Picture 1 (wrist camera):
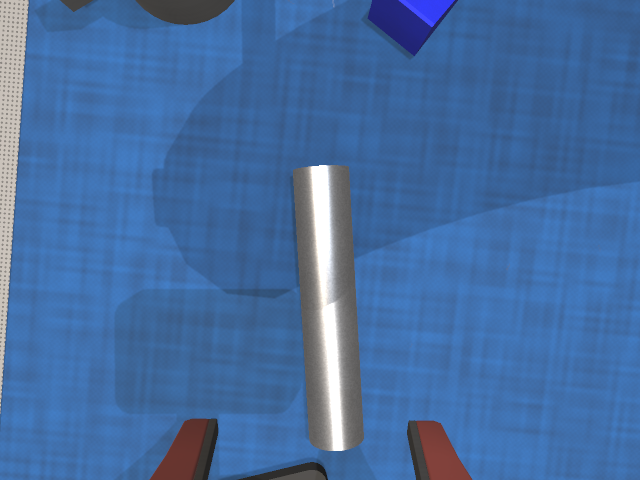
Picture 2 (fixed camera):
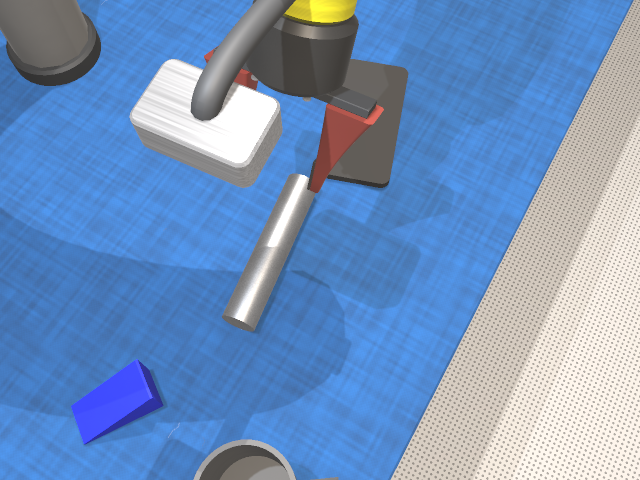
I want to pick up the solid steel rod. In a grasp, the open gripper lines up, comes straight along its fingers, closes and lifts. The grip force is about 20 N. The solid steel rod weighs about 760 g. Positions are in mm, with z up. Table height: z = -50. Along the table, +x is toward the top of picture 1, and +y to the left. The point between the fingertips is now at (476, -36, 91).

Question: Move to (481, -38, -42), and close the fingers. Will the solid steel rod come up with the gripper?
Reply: Yes
